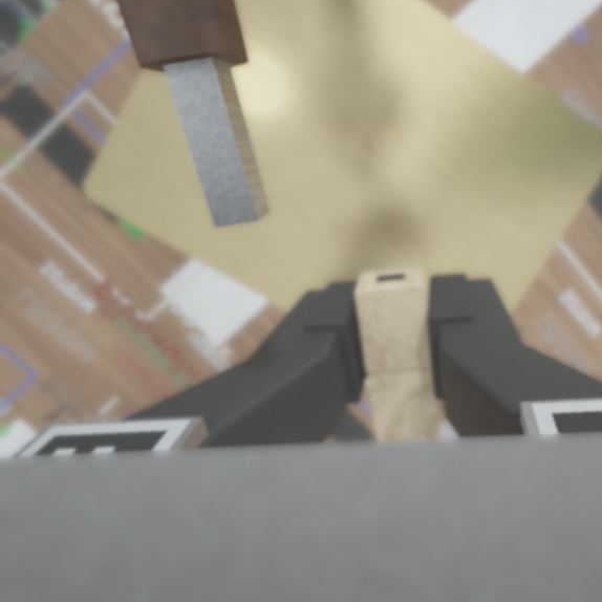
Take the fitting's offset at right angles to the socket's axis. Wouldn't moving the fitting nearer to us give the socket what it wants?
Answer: No
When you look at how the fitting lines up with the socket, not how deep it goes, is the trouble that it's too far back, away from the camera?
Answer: No
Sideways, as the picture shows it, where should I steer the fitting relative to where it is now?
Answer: Further right
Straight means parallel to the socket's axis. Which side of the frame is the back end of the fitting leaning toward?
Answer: Left
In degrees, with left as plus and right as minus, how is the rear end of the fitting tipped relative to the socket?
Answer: +3.8°
